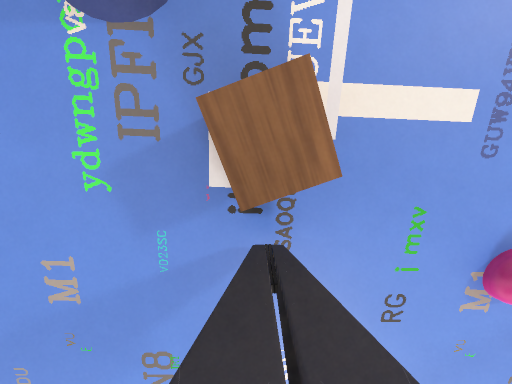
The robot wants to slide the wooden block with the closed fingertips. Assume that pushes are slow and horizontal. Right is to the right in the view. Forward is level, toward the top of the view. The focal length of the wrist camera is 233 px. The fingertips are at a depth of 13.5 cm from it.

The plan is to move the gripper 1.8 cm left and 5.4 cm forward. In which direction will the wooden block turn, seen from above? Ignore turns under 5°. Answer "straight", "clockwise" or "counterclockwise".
clockwise

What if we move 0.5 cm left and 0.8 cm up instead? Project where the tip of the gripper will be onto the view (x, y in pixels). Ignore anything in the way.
(260, 254)

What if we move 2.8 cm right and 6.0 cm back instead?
(309, 331)
